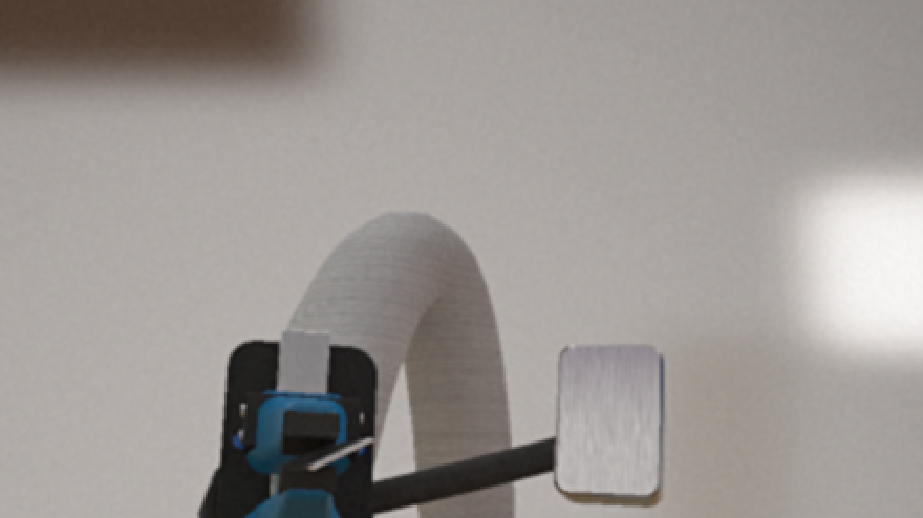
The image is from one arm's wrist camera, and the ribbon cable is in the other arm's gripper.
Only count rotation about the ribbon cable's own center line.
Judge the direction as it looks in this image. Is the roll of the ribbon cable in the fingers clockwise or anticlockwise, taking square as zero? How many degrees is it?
30.3° anticlockwise
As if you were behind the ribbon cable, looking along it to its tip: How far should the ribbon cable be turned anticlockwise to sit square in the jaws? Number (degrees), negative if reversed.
30.3
